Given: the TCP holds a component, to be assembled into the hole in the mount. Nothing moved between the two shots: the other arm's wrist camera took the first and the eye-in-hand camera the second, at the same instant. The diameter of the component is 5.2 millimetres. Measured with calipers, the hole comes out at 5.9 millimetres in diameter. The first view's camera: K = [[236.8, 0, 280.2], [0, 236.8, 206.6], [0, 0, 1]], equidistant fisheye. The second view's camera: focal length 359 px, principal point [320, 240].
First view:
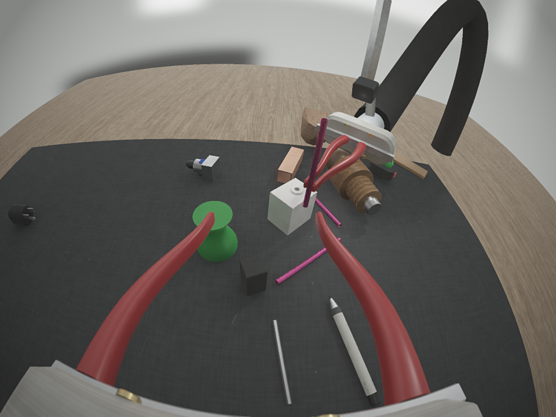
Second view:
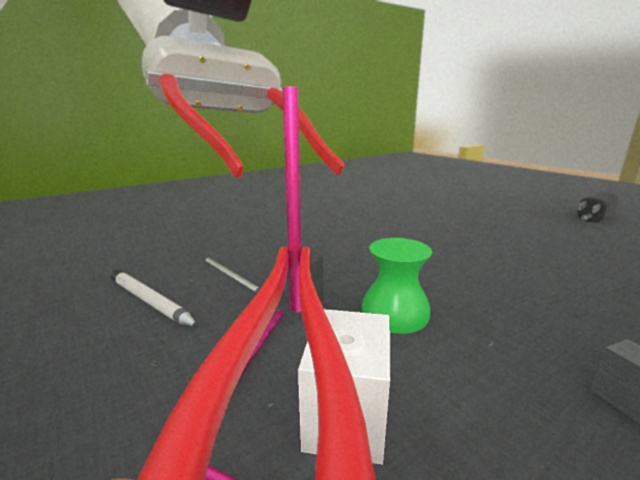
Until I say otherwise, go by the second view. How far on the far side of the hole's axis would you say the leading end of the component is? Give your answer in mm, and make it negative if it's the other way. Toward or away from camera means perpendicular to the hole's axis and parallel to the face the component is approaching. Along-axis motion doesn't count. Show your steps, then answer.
The second view: tip at [296, 308], hole at [346, 339]
The first view: tip at [305, 205], hole at [297, 189]
Let g be the gap along the axis, d the offset away from the second view's camera, and s the offset to the right in the second view
s ≈ -20.0 mm
In the second view it looks 11.7 mm out along the axis: 0.8 g + 0.6 d + 0.05 s = 11.7
In the first view it looks -14.1 mm out along the axis: 0.78 g - 0.57 d + 0.26 s = -14.1
Solving: g = 2.1 mm, d = 18.4 mm
Answer: +18.4

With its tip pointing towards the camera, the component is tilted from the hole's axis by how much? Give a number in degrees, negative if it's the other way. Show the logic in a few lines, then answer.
If it were straight, the component would be seen about 58° from end-on
It's seen about 56° from end-on
Its rear end leans 58 - 56 = 2° closer to the camera, so its tip points farther from the camera
Answer: -2

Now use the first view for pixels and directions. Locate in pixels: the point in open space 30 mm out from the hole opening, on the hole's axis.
[301, 164]

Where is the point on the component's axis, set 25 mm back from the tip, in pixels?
[310, 184]

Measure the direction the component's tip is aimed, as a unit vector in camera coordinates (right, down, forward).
[-0.11, 0.74, 0.67]

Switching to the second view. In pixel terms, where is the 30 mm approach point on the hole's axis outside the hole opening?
[348, 267]

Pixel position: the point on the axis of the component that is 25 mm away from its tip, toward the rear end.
[294, 255]

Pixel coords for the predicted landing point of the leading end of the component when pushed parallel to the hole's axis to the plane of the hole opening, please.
[296, 312]

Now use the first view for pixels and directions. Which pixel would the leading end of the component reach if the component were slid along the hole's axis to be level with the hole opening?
[304, 207]
